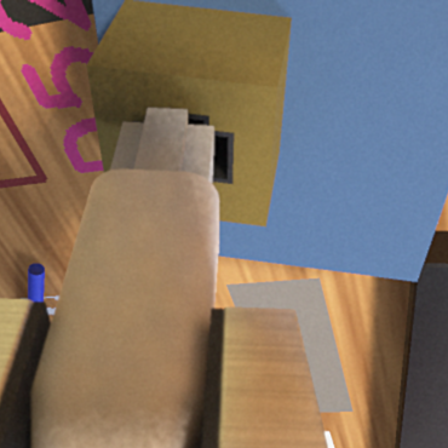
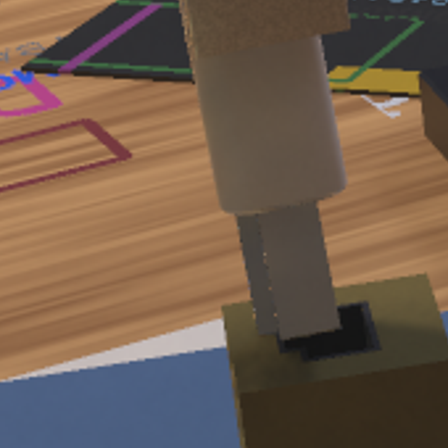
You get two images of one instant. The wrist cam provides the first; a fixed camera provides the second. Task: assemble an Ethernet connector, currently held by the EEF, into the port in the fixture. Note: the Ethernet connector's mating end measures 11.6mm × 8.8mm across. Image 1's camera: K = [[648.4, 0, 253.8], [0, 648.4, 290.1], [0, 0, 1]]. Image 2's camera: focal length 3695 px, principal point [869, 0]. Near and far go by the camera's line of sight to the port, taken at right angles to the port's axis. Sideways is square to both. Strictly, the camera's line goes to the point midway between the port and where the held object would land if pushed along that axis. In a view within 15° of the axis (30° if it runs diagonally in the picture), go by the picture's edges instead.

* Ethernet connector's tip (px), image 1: [169, 144]
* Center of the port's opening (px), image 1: [184, 153]
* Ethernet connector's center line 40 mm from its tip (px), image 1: [127, 395]
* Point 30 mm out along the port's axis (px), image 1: [127, 321]
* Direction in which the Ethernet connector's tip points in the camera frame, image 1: [0.00, -0.72, 0.70]
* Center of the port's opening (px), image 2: [335, 331]
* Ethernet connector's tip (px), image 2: [307, 320]
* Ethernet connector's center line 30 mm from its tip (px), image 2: [257, 61]
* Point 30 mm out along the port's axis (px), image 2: [304, 81]
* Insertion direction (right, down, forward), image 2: [0.06, 0.94, 0.34]
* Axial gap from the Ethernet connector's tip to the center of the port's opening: 2.4 mm
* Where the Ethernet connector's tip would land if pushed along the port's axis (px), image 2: [309, 340]
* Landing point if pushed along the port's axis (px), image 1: [173, 133]
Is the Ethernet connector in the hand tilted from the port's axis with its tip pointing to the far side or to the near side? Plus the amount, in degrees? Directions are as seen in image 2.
Near side, 7 degrees
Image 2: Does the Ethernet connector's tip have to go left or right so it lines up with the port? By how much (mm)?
Right, 3.0 mm
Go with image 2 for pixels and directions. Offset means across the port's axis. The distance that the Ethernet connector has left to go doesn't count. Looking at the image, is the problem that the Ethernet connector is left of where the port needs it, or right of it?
It's left of it.
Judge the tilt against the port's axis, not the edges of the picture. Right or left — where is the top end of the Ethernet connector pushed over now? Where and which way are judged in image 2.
It is pushed over to the left.
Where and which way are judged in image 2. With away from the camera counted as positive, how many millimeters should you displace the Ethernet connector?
1.5 mm
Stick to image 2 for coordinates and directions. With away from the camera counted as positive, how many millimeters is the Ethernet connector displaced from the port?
-1.5 mm
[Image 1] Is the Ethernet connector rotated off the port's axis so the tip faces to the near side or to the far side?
Far side
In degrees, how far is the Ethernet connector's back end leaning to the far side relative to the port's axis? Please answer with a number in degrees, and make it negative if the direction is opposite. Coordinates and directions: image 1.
-5
